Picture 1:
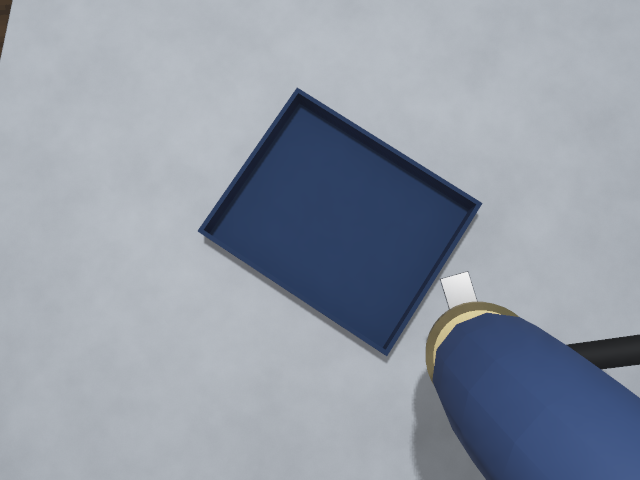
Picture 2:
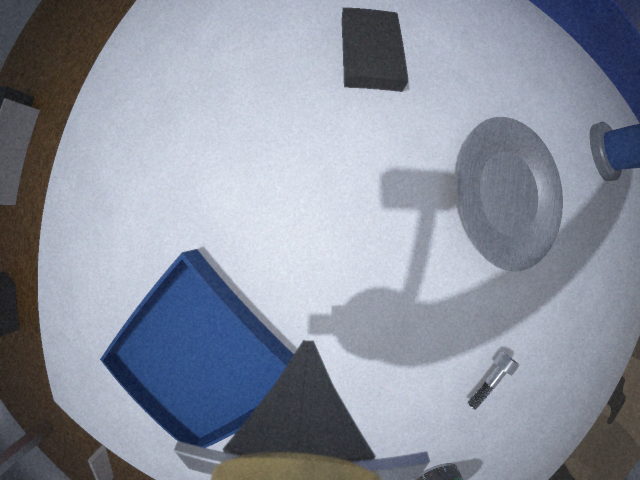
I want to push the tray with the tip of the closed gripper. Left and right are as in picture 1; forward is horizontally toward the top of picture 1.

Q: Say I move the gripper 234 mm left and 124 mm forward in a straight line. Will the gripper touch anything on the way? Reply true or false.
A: false
